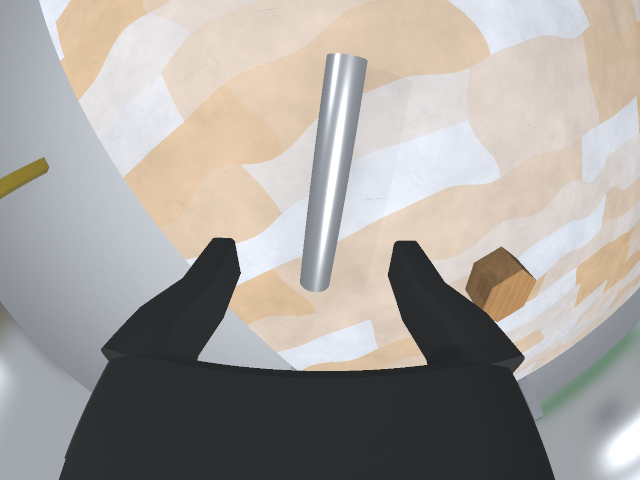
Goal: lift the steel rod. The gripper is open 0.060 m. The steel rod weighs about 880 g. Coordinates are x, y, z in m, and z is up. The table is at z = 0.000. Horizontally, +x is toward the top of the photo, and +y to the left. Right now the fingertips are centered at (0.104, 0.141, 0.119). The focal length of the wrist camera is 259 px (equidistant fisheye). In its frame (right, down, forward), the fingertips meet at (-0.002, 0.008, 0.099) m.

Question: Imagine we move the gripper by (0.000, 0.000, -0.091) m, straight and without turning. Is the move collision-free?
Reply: Yes.

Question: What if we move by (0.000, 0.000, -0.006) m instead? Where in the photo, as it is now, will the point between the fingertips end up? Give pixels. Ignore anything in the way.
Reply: (314, 250)

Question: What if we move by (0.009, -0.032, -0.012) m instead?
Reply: (392, 225)

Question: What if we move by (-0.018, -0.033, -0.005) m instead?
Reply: (389, 286)

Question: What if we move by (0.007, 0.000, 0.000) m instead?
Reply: (313, 243)
